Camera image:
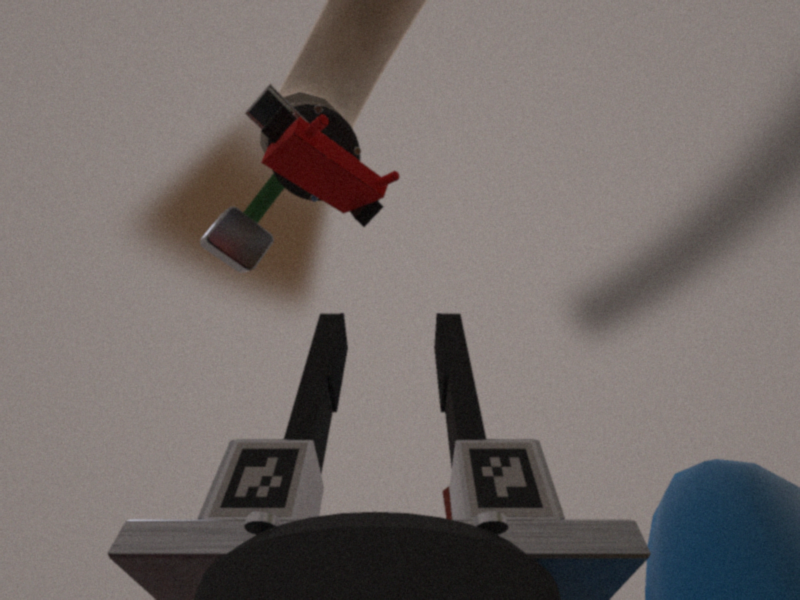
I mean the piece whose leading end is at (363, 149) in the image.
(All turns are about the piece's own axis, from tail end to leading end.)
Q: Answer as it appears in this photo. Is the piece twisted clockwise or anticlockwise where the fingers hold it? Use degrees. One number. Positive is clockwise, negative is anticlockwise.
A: -12.5
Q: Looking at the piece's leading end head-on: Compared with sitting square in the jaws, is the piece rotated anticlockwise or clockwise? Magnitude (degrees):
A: anticlockwise, 12.5 deg
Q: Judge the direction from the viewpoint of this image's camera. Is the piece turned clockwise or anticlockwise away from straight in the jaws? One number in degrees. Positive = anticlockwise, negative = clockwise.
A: 12.5
